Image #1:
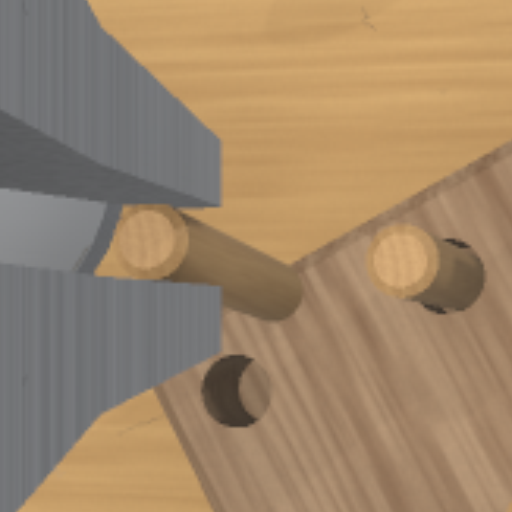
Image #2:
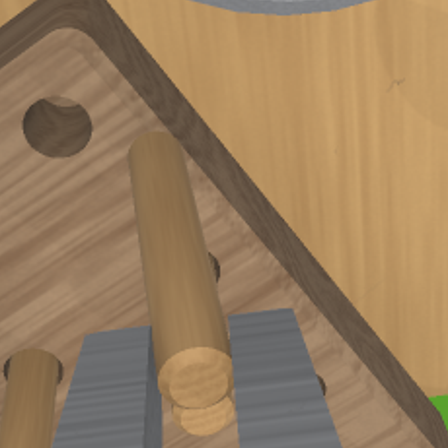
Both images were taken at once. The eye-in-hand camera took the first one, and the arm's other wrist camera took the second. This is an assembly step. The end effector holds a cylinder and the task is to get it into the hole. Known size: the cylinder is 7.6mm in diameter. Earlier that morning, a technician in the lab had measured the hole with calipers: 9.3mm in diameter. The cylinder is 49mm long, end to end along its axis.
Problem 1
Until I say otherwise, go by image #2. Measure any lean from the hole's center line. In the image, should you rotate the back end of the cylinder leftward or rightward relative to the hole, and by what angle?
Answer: Leftward, 3°
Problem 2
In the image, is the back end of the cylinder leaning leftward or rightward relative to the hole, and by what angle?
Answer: Rightward, 3°
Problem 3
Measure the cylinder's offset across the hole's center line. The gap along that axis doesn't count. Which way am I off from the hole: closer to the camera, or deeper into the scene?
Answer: Deeper into the scene.
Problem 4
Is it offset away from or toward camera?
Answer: Away
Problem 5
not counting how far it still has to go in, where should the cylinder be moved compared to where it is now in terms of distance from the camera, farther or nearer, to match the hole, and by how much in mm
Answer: nearer, 2 mm
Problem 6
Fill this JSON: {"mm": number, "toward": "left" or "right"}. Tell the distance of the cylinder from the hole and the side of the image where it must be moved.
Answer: {"mm": 13, "toward": "left"}
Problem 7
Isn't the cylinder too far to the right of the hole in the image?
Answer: Yes
